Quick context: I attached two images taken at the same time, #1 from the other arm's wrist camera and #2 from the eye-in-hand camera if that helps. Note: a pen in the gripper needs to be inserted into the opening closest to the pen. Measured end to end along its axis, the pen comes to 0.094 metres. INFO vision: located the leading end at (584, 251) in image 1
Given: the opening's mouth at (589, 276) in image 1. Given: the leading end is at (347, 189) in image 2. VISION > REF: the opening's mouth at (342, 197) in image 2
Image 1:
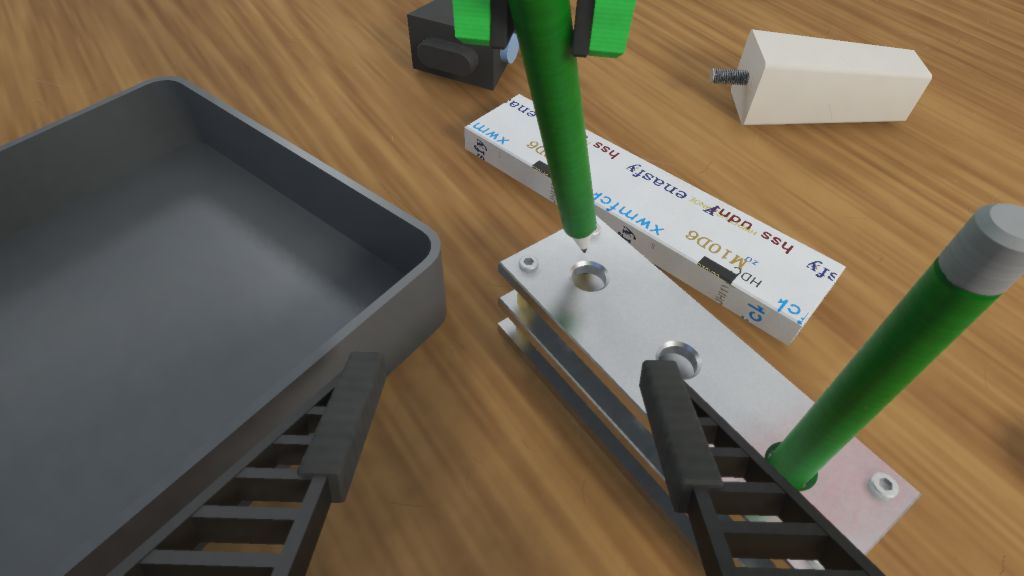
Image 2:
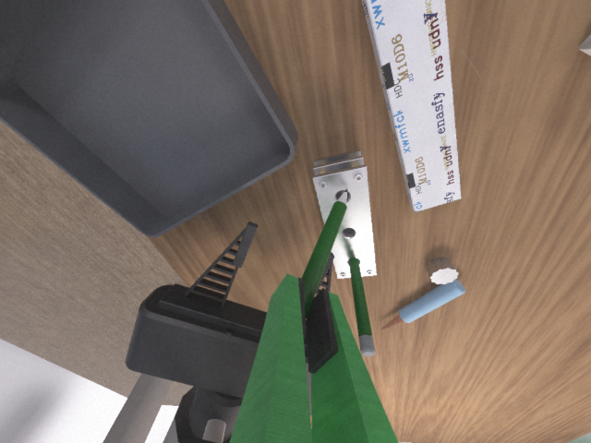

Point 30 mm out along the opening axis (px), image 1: (606, 183)
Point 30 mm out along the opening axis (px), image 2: (347, 226)
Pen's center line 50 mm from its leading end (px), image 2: (320, 254)
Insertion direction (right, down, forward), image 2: [0.10, -0.60, 0.79]
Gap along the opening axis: 1.6 mm
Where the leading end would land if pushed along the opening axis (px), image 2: (346, 188)
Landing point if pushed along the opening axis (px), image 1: (583, 255)
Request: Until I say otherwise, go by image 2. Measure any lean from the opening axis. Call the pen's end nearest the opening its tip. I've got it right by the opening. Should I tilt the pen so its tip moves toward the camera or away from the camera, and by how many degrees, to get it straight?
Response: Tip away from the camera, 8°
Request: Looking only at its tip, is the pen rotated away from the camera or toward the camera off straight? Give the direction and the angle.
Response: Toward the camera, 8°
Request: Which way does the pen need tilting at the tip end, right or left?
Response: Left
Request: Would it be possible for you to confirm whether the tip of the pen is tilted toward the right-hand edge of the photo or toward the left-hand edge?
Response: It is tilted toward the right-hand edge.
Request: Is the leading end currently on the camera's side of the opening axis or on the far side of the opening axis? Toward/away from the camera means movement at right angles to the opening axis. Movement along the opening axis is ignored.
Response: Camera's side
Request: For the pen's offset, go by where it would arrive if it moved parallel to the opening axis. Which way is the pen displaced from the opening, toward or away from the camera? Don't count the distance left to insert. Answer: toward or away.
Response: toward
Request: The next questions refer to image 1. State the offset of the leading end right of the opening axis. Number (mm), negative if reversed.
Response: -2.2
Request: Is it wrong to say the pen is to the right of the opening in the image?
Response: Yes
